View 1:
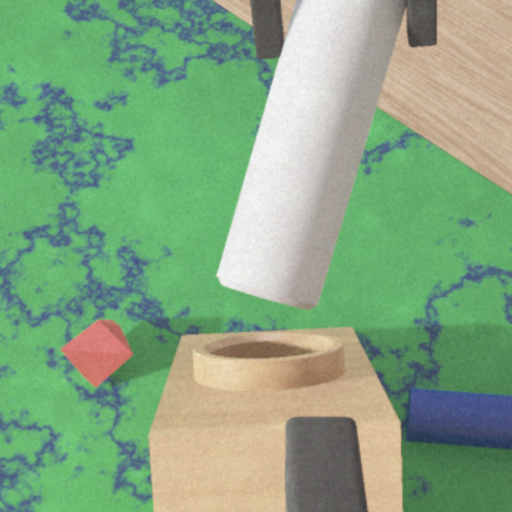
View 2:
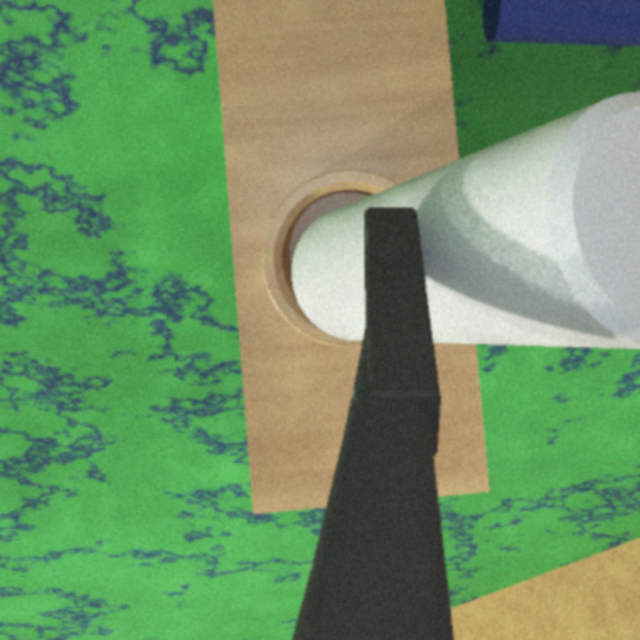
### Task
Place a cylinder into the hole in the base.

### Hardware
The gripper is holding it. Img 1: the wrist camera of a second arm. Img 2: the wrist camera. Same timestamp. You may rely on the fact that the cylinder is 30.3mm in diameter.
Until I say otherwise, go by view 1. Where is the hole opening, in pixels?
(268, 345)

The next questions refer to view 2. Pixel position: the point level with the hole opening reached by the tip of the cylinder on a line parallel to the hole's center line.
(351, 268)

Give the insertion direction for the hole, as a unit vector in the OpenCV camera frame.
[-0.03, 0.05, 1.00]

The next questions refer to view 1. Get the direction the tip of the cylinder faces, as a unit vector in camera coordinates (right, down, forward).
[-0.28, 0.96, 0.09]

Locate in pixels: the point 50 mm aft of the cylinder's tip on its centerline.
(314, 128)

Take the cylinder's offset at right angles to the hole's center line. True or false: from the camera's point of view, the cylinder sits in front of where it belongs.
True

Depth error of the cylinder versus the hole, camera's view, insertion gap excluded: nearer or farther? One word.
nearer

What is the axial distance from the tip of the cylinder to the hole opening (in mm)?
14.6 mm

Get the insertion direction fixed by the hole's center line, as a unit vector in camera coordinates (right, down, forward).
[0.05, 0.98, 0.21]

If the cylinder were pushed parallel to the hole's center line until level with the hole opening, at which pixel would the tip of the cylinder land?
(267, 346)

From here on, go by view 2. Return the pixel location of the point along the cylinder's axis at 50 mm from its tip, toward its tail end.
(448, 255)

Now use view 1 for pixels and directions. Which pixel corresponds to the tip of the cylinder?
(265, 297)

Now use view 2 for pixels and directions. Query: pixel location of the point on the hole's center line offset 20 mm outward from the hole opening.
(352, 263)

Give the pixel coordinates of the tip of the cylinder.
(352, 273)

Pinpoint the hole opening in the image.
(350, 258)

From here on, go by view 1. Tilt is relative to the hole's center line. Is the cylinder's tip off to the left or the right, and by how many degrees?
The left, 19°

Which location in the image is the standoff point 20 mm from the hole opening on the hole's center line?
(265, 277)

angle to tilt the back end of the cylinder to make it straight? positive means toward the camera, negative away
+6°
